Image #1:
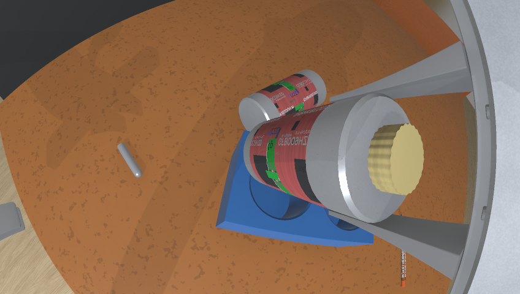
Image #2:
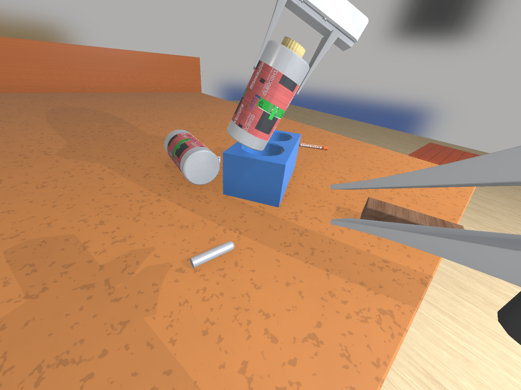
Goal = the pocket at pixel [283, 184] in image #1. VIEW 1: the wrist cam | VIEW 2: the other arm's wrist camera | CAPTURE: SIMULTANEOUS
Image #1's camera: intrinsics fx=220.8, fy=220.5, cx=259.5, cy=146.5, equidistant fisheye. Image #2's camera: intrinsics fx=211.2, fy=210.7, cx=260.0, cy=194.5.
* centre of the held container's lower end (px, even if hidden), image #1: (274, 152)
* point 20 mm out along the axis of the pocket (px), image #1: (292, 179)
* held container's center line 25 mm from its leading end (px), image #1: (287, 153)
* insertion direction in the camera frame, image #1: [-0.29, 0.41, 0.86]
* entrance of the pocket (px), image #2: (262, 147)
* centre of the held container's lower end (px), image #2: (245, 140)
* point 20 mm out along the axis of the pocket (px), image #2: (264, 135)
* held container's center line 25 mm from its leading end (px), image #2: (252, 125)
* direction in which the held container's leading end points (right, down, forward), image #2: [-0.48, 0.77, 0.41]
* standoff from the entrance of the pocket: 12.9 mm
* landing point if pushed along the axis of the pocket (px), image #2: (244, 148)
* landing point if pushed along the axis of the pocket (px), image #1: (269, 157)
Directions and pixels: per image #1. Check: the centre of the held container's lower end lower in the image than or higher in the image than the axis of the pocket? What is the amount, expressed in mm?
26.9 mm higher
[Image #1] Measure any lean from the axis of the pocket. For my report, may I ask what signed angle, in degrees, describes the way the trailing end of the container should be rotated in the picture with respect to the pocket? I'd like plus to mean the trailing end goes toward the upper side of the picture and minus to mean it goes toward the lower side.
+23°
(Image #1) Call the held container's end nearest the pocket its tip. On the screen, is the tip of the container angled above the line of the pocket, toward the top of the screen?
Yes
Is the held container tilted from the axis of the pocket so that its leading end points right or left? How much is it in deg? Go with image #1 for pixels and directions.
6° left
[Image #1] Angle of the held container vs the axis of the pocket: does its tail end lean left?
no
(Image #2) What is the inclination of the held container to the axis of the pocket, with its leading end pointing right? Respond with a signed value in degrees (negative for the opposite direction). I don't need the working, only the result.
-24
